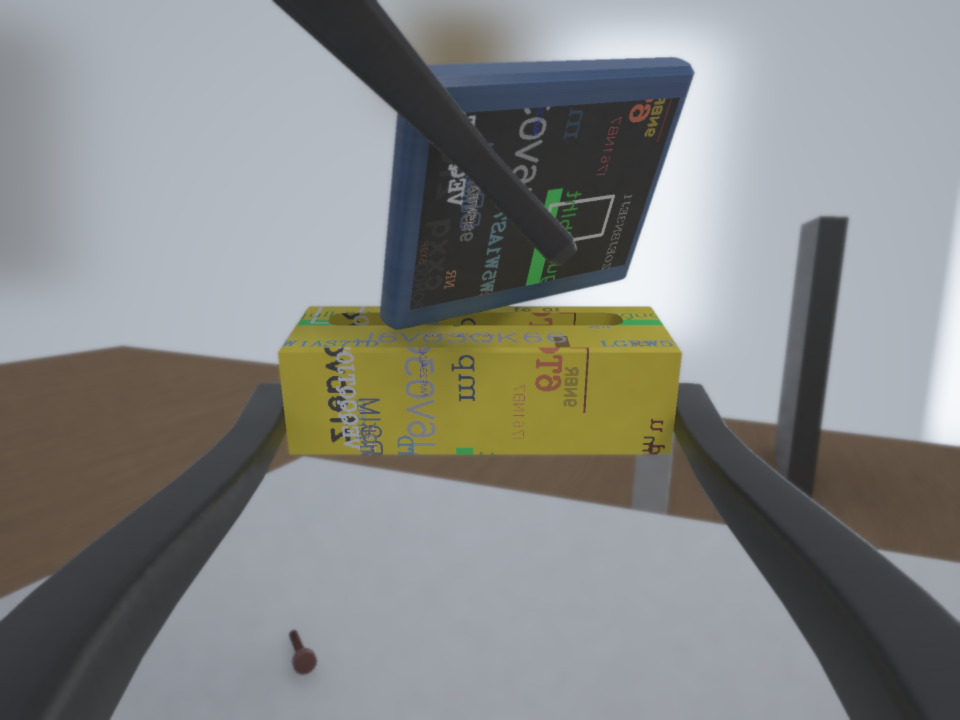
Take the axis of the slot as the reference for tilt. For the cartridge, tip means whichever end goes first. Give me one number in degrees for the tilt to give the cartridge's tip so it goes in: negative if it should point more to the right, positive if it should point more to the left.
-9°
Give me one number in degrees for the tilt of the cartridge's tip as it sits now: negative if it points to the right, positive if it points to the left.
+9°
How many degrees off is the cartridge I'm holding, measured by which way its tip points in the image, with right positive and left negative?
-9°
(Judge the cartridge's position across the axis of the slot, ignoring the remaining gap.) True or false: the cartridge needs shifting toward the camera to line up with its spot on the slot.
True
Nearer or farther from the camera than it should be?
farther
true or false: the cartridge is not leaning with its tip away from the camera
false
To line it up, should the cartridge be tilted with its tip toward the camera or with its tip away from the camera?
Tilt it 16° with its tip toward the camera.
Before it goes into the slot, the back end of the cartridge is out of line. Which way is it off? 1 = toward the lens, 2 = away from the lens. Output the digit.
1
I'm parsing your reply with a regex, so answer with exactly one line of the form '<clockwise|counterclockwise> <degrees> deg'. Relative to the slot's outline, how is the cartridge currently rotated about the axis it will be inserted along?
counterclockwise 32 deg
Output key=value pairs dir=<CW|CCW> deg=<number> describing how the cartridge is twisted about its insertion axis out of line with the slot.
dir=CCW deg=32
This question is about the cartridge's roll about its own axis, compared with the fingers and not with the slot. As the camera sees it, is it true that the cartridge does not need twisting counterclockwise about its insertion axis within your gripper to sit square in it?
Yes
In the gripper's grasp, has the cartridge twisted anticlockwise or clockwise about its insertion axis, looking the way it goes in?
Anticlockwise
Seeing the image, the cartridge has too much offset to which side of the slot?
The right
